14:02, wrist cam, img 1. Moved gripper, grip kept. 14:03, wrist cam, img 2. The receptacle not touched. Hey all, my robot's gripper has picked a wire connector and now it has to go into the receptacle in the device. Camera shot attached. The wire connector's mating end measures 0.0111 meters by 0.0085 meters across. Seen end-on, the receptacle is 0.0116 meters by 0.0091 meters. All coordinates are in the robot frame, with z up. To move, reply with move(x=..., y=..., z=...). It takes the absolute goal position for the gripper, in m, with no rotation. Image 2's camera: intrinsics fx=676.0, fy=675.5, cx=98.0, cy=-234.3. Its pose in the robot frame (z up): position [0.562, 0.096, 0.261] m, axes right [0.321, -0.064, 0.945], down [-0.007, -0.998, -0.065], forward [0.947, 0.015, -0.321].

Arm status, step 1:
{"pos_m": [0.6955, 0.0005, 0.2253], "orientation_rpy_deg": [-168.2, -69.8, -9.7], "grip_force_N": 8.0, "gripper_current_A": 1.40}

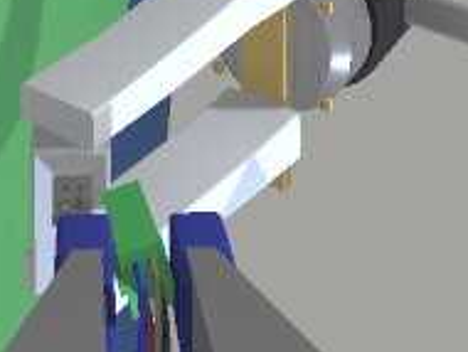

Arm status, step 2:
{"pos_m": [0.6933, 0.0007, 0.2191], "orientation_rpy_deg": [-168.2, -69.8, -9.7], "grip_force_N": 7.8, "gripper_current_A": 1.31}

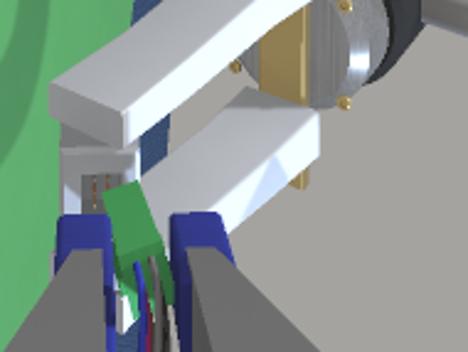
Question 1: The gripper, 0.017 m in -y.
move(x=0.6933, y=-0.0163, z=0.2191)
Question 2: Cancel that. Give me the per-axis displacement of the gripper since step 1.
[-0.0022, 0.0002, -0.0062]
